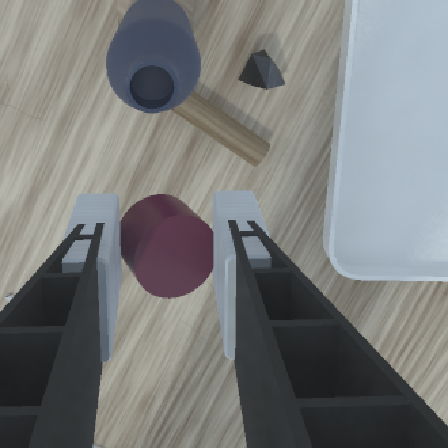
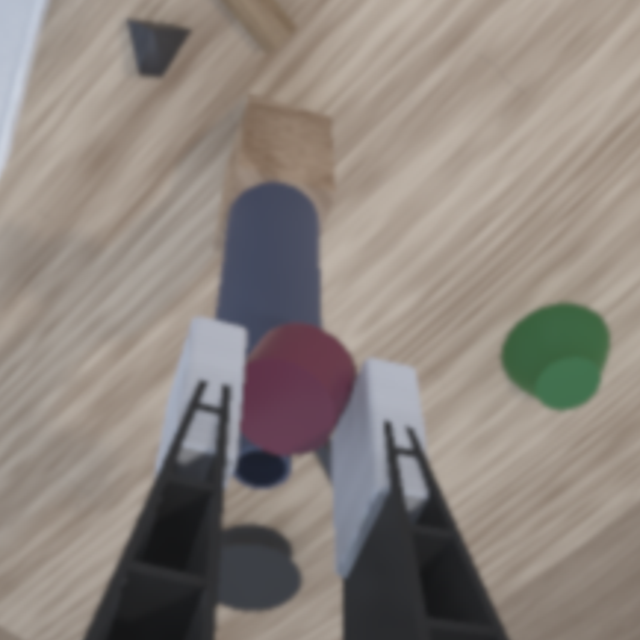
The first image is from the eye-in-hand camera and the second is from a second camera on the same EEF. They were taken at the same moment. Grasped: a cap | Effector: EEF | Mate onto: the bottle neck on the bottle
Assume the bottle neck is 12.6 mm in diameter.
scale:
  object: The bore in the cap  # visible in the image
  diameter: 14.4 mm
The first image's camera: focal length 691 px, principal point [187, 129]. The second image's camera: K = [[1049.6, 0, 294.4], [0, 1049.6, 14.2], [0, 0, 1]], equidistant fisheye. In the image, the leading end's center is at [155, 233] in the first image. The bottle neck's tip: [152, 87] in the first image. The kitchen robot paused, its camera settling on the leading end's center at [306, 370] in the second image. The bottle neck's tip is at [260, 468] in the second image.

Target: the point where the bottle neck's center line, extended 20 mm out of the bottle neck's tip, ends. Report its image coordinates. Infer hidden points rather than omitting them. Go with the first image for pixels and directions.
[150, 107]

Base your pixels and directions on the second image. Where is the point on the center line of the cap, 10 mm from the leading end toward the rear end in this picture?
[287, 398]

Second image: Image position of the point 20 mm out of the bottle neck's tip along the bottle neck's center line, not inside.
[257, 538]

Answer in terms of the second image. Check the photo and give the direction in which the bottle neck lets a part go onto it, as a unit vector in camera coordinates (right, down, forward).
[0.01, -0.30, 0.96]

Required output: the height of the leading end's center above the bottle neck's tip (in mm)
8.6 mm

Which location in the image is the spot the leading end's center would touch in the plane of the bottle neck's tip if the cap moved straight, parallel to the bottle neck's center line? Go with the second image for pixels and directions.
[306, 342]

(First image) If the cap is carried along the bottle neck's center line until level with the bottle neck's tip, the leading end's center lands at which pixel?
[156, 218]

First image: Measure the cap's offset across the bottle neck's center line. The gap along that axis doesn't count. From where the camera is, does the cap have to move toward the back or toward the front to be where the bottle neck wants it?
front

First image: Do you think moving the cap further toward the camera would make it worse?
No

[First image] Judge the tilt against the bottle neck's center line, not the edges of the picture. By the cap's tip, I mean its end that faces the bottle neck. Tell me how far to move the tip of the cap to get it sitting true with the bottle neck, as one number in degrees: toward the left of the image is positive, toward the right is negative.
-20°

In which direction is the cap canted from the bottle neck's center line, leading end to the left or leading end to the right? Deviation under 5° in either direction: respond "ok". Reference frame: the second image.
Right

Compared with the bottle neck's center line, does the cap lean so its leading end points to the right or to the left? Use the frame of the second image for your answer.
Right

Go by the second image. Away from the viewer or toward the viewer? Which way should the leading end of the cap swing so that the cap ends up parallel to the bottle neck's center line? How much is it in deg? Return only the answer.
Toward, 6°

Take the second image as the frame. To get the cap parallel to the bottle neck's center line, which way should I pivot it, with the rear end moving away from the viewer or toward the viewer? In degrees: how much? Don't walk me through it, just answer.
Away, 6°
